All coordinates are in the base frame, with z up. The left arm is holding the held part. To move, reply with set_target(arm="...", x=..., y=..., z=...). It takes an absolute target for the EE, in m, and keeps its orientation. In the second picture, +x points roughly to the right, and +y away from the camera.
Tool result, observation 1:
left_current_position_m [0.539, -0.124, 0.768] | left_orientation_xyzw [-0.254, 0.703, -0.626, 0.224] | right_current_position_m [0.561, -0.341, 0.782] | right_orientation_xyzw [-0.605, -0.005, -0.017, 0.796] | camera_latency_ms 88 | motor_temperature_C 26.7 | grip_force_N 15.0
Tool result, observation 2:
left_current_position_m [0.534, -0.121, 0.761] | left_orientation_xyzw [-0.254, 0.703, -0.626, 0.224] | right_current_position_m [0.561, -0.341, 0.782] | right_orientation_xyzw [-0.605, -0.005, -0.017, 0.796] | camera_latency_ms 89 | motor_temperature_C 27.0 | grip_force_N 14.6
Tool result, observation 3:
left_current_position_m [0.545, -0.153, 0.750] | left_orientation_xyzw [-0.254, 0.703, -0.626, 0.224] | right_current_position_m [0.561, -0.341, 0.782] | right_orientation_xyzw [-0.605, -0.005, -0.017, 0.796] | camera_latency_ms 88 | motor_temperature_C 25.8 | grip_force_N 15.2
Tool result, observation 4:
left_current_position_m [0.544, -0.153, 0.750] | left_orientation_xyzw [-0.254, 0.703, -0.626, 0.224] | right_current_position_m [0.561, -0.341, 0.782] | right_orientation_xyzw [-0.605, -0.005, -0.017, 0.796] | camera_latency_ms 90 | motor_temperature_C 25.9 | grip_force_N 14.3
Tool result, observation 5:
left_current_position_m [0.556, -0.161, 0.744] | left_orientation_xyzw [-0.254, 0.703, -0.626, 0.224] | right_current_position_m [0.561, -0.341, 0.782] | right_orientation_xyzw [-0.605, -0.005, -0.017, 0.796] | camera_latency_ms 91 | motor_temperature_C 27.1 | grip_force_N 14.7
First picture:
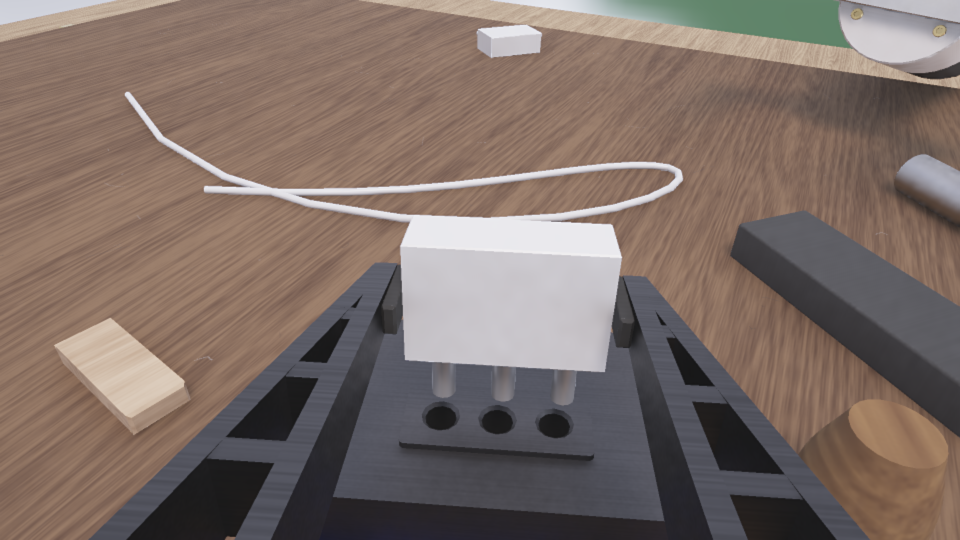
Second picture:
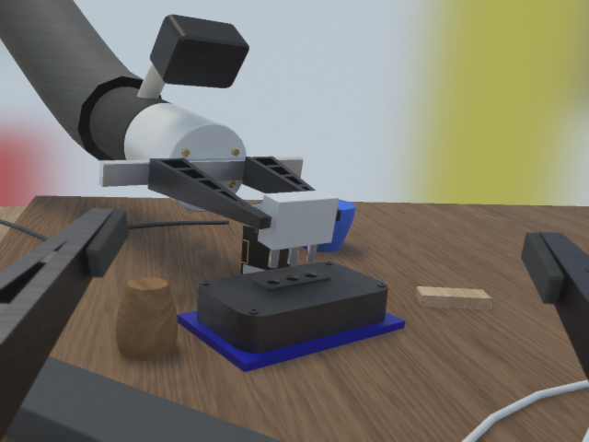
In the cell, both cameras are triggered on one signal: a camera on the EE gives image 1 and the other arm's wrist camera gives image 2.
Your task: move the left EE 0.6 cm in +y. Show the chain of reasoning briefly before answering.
Now at [0.556, -0.161, 0.744]
Move by [0.000, 0.006, 0.000]
x: 0.556 + 0.000 = 0.556
y: -0.161 + 0.006 = -0.155
z: 0.744 + 0.000 = 0.744
=> set_target(arm="left", x=0.556, y=-0.155, z=0.744)
